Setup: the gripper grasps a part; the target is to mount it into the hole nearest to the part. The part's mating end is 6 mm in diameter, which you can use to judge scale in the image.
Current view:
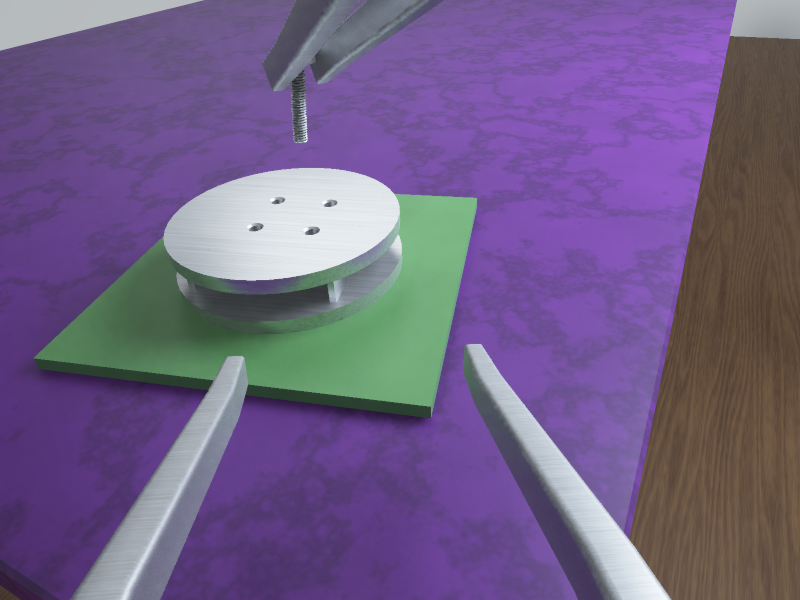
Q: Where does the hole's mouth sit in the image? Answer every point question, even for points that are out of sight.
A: (311, 230)

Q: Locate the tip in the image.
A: (300, 140)

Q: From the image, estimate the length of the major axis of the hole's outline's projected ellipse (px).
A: 14 px

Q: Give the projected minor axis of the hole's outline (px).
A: 7 px

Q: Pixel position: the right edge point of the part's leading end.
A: (307, 140)

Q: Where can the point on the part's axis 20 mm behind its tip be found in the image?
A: (298, 90)

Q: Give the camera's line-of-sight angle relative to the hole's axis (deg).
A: 62°

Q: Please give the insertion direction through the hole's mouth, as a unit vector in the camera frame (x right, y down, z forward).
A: [0.05, 0.80, 0.59]

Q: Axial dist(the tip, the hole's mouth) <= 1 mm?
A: no

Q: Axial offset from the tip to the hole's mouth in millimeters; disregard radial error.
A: 44 mm

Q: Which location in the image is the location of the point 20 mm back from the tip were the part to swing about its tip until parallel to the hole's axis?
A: (292, 91)

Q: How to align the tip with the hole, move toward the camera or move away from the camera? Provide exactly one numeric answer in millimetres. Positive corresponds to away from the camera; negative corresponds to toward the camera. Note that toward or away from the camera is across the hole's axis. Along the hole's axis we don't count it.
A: 4

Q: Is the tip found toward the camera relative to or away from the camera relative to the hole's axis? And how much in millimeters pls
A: toward, 4 mm

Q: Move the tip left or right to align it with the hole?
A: left

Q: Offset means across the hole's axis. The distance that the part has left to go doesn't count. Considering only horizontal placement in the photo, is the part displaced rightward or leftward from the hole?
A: It's displaced rightward.

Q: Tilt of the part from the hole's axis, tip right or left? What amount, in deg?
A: left, 6°

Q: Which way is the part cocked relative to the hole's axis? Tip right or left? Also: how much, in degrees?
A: left, 6°

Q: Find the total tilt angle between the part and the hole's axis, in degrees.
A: 7°
